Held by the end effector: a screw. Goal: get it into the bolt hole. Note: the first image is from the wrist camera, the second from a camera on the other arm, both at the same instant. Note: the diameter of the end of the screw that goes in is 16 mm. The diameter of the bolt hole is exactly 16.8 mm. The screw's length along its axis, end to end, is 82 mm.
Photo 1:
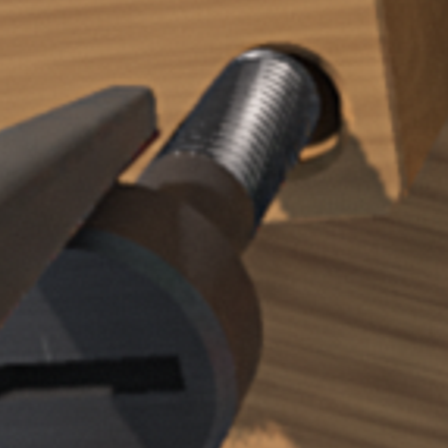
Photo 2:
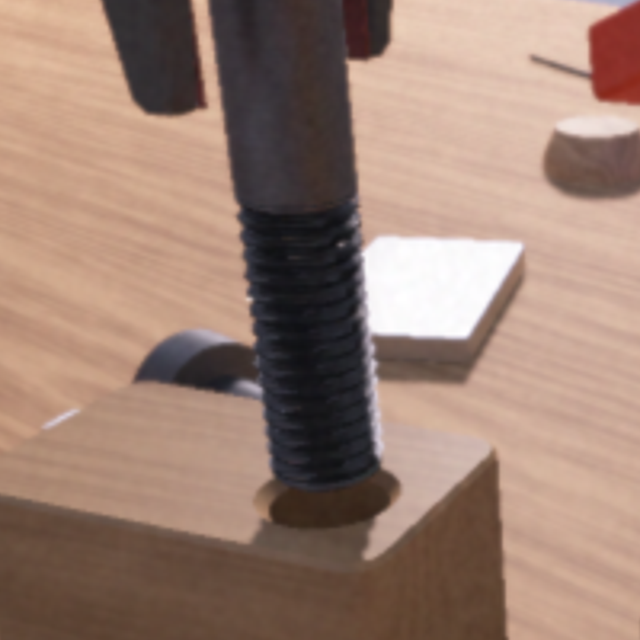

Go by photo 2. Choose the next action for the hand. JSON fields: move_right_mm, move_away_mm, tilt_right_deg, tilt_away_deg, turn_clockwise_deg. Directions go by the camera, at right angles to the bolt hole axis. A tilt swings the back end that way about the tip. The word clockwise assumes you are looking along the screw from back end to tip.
{"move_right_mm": -0.3, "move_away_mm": -2.7, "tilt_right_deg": 0, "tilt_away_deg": 3, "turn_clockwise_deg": 0}
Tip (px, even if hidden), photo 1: (267, 102)
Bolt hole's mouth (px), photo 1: (283, 112)
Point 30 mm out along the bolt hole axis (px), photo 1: (224, 182)
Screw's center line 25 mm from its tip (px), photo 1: (223, 166)
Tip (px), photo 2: (327, 466)
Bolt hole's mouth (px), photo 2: (328, 493)
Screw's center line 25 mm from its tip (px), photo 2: (309, 302)
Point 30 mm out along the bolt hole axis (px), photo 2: (304, 292)
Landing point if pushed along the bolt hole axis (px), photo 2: (329, 485)
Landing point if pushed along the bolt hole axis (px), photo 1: (272, 96)

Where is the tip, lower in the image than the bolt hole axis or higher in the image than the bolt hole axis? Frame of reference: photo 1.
Higher

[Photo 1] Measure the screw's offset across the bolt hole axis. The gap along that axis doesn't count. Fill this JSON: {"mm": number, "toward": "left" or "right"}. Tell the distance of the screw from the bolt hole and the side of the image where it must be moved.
{"mm": 1.5, "toward": "right"}

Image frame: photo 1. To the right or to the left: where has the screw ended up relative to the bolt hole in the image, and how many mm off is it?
To the left, 1.5 mm

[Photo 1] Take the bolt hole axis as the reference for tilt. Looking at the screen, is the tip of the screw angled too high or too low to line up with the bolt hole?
Too high
